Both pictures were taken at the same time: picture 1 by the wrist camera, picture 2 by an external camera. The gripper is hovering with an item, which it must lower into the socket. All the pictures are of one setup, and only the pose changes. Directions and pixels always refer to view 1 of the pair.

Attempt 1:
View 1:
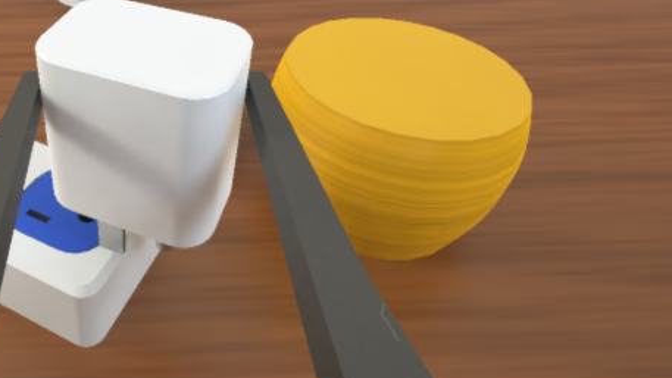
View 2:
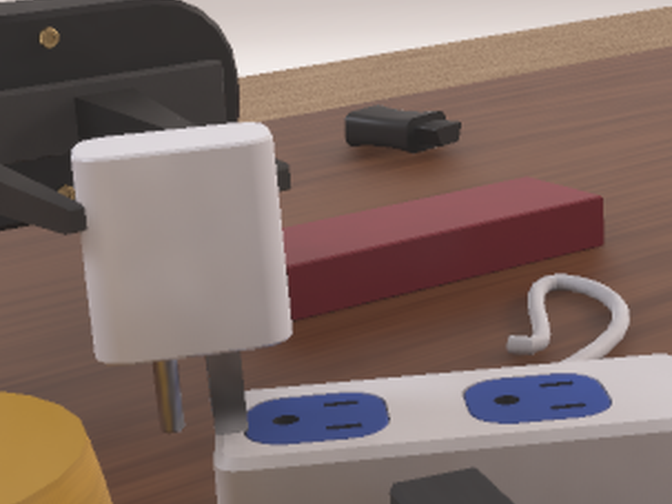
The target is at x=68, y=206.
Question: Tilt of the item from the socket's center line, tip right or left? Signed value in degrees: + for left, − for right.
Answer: -0.2
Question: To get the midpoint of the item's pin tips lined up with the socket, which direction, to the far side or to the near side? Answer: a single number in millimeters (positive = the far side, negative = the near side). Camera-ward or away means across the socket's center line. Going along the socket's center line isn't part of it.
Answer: 12
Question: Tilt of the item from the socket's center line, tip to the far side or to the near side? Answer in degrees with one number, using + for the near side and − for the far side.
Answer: -2.6

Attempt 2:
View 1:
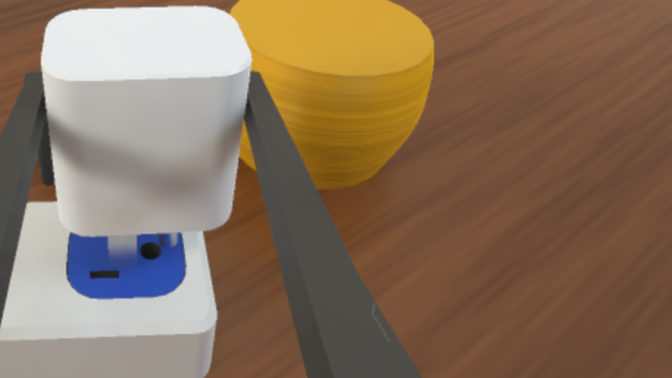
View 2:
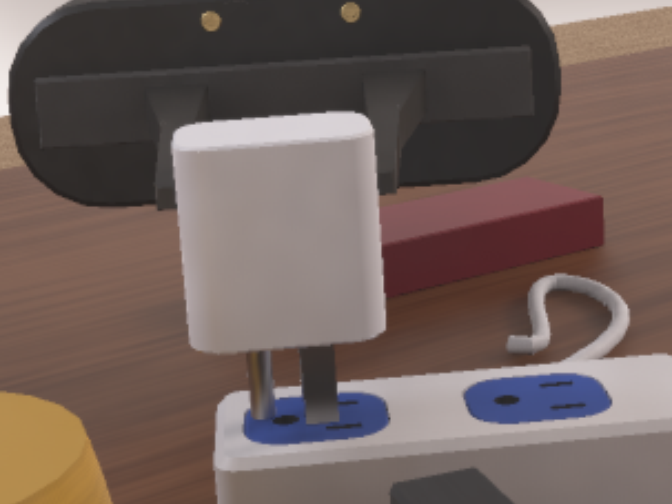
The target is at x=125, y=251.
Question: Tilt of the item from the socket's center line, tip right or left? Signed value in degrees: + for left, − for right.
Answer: 0.0
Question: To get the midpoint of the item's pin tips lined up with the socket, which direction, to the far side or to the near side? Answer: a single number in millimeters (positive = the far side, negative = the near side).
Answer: -1
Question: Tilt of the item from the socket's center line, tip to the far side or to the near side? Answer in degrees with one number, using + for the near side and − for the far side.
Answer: 0.0

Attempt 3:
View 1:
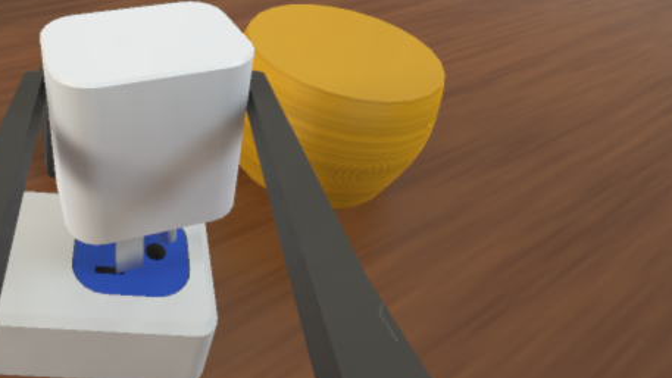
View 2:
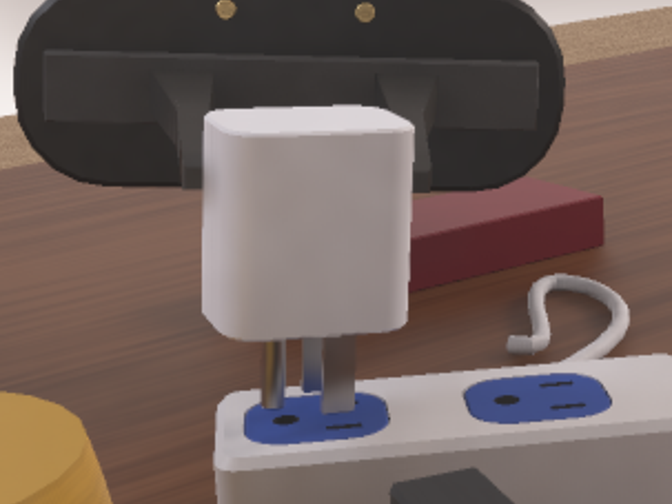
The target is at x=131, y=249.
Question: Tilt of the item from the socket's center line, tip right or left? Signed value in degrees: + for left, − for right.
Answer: -5.4
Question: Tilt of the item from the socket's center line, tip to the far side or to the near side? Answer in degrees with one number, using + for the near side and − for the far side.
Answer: -0.7

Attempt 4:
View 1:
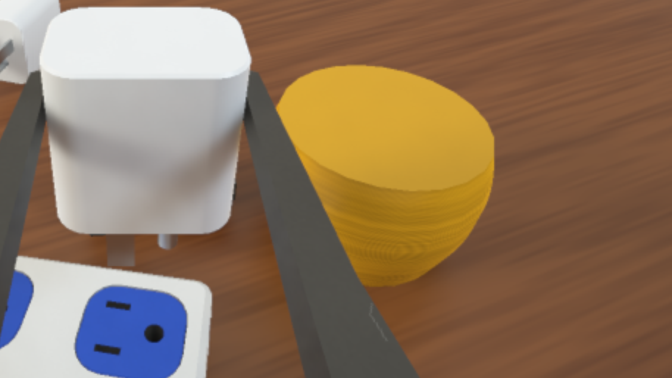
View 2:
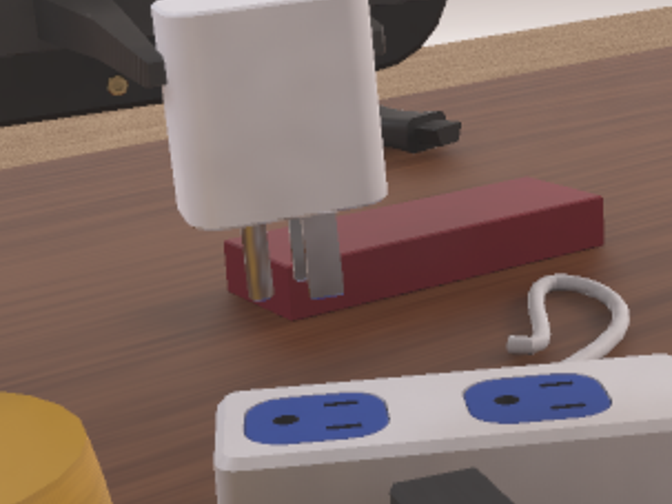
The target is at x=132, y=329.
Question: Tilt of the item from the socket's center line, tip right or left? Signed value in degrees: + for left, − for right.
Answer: 2.4
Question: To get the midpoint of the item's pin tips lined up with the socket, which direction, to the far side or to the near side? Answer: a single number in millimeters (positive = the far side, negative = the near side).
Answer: -6
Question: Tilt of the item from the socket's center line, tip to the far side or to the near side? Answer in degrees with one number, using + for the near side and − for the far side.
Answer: 0.7

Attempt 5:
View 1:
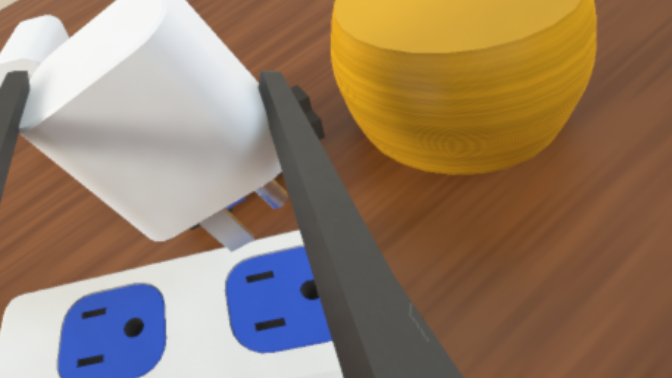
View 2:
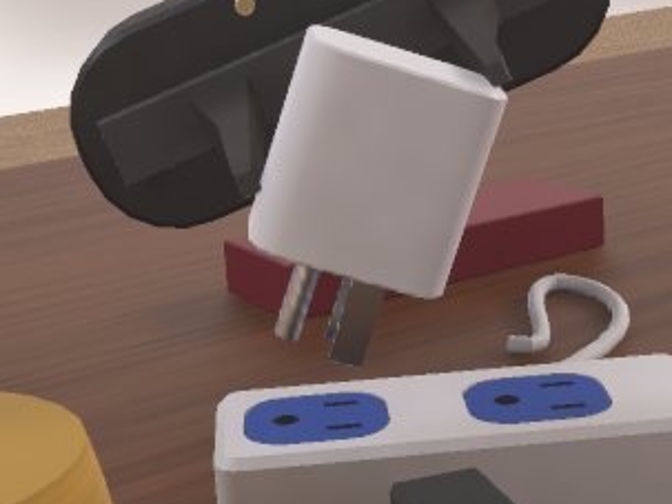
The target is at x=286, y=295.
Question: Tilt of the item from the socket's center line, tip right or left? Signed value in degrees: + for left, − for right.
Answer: -21.1
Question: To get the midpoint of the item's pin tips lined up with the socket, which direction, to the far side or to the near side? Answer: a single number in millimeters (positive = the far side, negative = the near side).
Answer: -10
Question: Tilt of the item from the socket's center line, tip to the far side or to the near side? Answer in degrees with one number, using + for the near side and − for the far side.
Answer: 2.0

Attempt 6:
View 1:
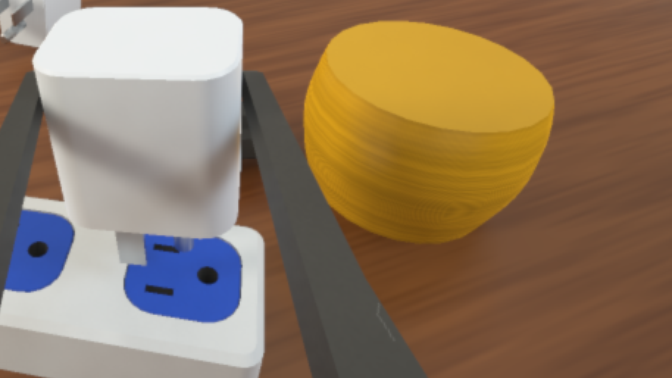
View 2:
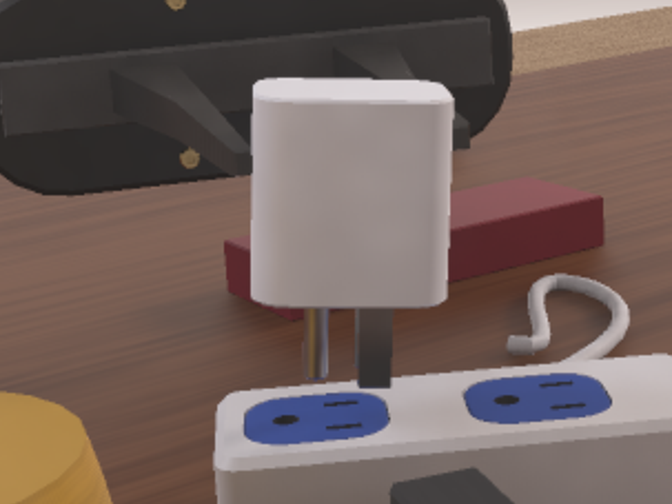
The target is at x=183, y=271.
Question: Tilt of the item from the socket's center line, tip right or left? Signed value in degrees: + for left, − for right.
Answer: -5.1
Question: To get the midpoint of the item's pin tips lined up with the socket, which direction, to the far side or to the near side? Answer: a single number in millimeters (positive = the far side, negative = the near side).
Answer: -1
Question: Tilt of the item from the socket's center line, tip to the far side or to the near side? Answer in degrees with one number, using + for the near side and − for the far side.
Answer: 0.0
